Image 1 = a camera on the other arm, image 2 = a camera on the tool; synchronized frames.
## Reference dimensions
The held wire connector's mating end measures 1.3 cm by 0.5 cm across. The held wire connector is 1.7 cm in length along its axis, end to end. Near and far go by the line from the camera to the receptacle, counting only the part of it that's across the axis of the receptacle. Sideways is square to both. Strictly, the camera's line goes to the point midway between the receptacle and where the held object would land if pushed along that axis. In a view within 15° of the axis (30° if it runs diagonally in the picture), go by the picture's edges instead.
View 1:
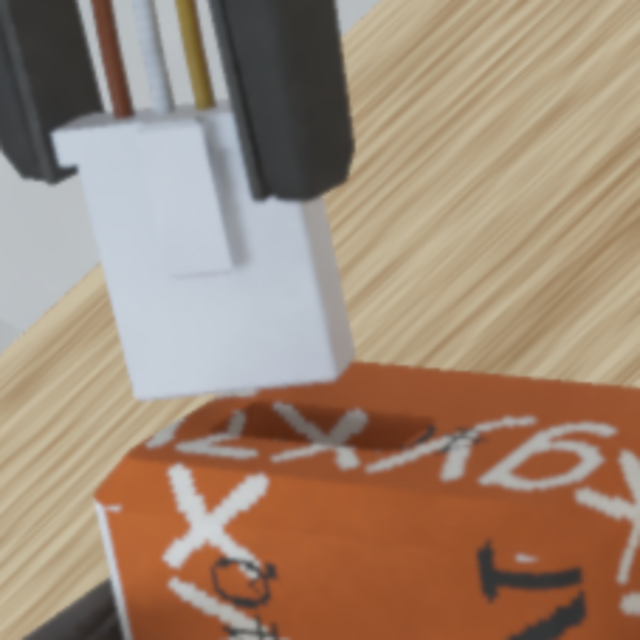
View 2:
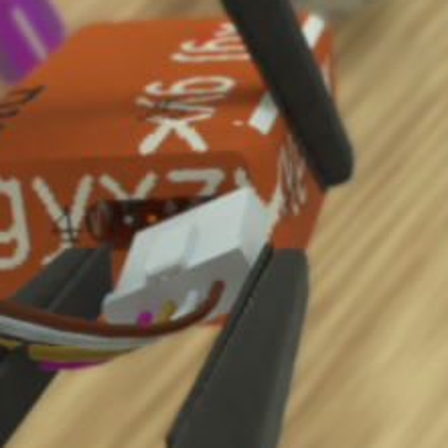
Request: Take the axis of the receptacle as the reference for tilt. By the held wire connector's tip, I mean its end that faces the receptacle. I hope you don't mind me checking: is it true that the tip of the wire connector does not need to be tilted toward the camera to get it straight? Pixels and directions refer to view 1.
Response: Yes
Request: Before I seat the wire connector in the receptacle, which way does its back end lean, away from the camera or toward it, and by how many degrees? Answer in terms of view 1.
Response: Away from the camera, by 5 degrees.
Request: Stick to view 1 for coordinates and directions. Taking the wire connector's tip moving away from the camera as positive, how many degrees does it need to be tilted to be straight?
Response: 5°
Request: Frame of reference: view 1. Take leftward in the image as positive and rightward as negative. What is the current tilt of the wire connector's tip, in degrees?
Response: -2°
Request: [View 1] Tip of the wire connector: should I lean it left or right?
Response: Left.
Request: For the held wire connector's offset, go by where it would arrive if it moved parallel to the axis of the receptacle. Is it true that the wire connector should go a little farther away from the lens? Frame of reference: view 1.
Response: No
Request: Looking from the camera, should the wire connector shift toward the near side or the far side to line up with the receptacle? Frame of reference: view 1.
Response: Near side
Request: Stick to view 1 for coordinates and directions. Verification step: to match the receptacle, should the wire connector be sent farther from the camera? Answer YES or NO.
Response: NO
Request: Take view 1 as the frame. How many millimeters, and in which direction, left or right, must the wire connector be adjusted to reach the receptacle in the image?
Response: 4.0 mm, right
